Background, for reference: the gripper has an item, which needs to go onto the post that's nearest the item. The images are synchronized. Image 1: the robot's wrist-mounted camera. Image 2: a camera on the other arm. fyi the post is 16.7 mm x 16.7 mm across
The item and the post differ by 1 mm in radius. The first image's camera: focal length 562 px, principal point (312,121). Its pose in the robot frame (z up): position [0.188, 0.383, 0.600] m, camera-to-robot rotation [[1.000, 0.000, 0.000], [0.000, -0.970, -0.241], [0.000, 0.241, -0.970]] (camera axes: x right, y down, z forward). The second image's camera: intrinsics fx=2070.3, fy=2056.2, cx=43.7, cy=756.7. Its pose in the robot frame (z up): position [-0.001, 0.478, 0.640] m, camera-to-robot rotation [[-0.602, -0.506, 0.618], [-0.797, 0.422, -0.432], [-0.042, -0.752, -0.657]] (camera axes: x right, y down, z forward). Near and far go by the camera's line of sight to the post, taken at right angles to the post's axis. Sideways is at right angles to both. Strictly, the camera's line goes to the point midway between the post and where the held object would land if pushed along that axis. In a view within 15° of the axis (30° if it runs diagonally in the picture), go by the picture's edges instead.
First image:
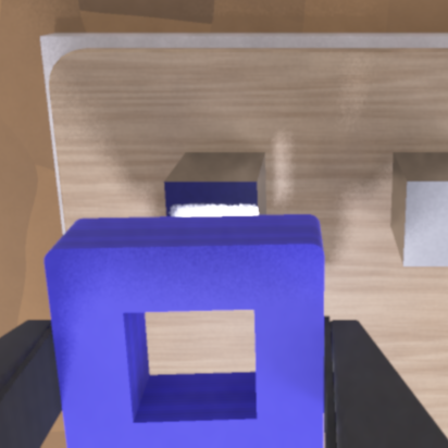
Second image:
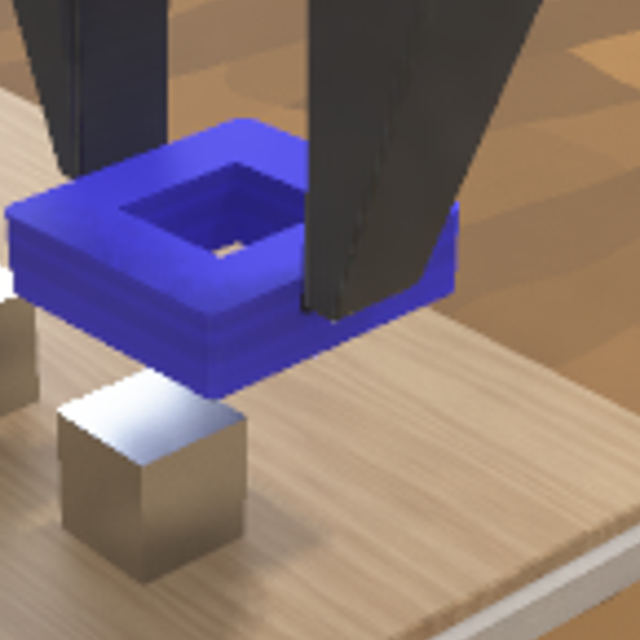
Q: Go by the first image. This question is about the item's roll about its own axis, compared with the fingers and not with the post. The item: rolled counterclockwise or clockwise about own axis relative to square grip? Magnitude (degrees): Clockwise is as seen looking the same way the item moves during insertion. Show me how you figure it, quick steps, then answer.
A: Across its leading end, its midline runs from (83,327) to (319,321)
Square in the fingers, that would run from (83,327) to (319,321)
So it's rolled about 0°
Answer: 0°
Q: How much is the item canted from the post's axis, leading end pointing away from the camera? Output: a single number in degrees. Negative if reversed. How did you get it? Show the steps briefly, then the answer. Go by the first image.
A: If it were straight, the item would be seen about 35° from end-on
It's seen about 34° from end-on
Its back end leans 35 - 34 = 1° closer to the camera, so its leading end points farther from the camera
Answer: 1
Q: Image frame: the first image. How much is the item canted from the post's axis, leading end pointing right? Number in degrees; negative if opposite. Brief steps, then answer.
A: Leading end at (202,324)
10 mm back along its center line: (193,363)
If it were straight, that would be at (190,363)
The difference has a component of 2.7 px right
At about 6.7 px/mm, that's 2.7 / 6.7 = 0.4 mm
Its back end leans asin(0.4 / 10) = 2° that way, so its leading end points left
Answer: -2
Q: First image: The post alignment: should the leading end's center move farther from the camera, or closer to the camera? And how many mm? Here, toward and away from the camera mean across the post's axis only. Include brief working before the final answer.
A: The first image: leading end at (202,324), post at (212,224)
The second image: leading end at (229,291), post at (151,413)
Let g be the gap along the axis, d the offset away from the first image's camera, and s the offset to the right in the first image
s ≈ 4.2 mm
In the first image it looks 15.6 mm out along the axis: 0.44 g + 0.9 d - 0.04 s = 15.6
In the second image it looks 14.5 mm out along the axis: 0.85 g + 0.17 d + 0.5 s = 14.5
Solving: g = 12.3 mm, d = 11.5 mm
Answer: 11.5 mm closer
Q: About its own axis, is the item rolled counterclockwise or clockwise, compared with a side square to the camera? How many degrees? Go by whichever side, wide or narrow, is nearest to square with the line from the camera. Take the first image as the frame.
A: 15° counterclockwise
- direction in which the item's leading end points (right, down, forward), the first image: [-0.04, -0.24, 0.97]
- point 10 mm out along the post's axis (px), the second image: (151,341)
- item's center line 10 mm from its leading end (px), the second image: (228,214)
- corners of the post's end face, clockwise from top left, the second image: (56,409), (160,364), (248,417), (141,466)
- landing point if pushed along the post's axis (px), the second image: (228,379)
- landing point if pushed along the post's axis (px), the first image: (215,285)
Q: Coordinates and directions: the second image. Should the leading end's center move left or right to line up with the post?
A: left
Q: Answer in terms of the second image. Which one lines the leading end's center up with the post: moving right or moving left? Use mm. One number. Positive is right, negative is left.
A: -9.4
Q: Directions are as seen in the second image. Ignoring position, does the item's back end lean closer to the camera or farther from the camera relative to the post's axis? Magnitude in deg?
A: 2° farther
